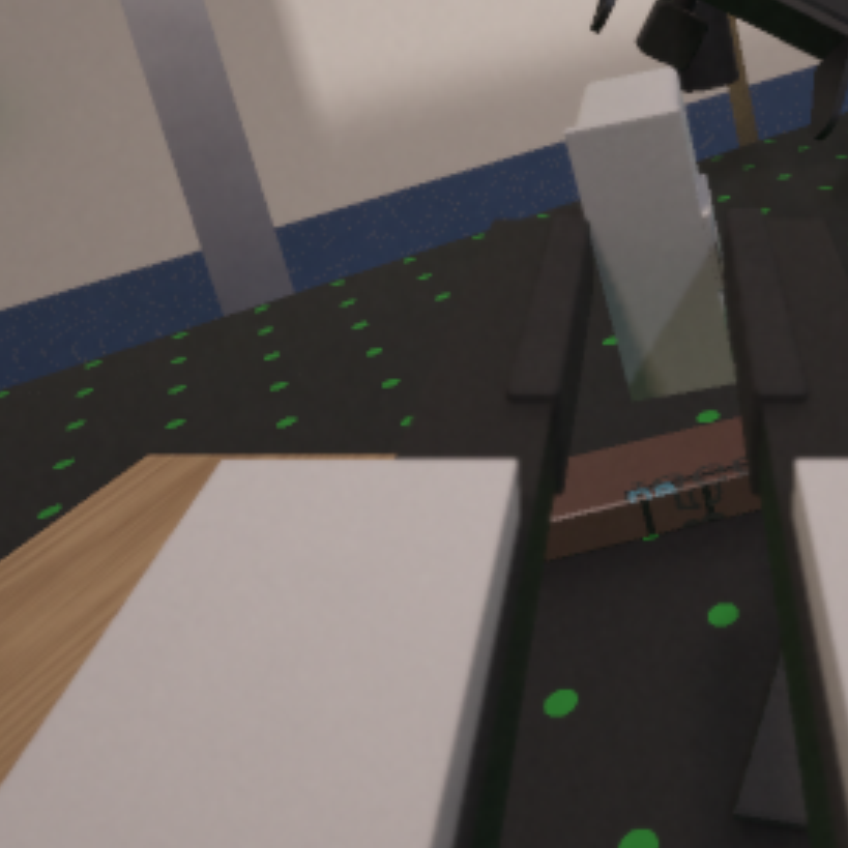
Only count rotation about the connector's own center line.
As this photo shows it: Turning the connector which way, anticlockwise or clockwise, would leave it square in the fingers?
Clockwise
